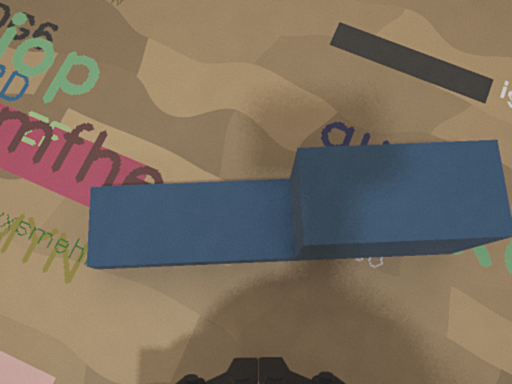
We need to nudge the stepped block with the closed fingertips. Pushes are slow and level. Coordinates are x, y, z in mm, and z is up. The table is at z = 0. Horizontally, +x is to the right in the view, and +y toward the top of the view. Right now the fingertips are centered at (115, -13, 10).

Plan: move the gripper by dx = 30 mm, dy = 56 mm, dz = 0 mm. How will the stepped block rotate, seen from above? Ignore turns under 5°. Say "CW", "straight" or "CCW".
straight
